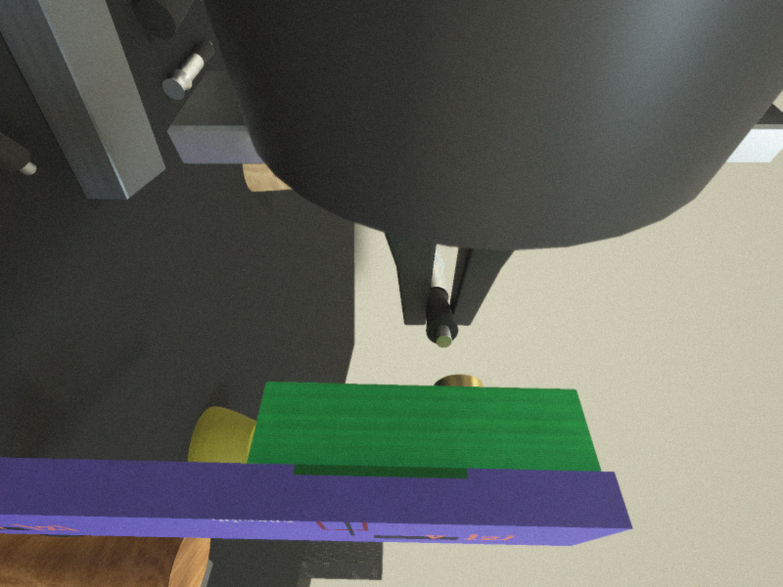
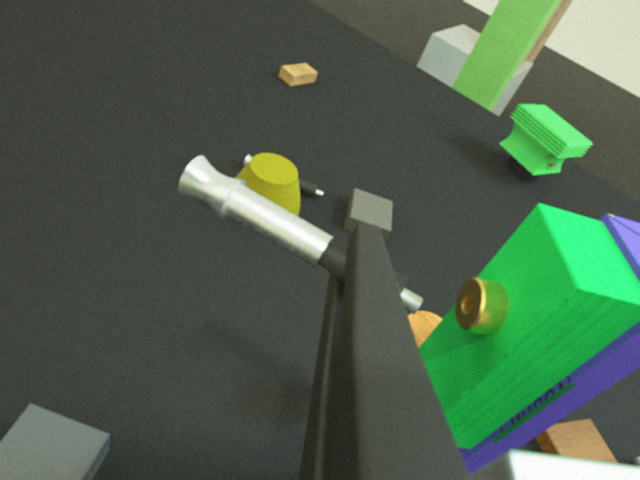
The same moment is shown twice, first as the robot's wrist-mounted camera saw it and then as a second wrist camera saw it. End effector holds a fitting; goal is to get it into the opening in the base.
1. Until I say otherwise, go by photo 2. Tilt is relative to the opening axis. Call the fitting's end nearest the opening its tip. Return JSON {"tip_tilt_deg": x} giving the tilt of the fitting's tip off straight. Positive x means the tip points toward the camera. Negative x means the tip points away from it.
{"tip_tilt_deg": 16.1}

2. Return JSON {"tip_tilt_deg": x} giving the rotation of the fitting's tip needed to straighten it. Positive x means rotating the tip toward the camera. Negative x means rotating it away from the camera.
{"tip_tilt_deg": -16.1}

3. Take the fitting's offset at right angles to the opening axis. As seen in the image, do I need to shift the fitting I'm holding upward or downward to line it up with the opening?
upward

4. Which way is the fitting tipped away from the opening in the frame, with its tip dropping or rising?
dropping

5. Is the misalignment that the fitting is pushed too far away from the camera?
Yes
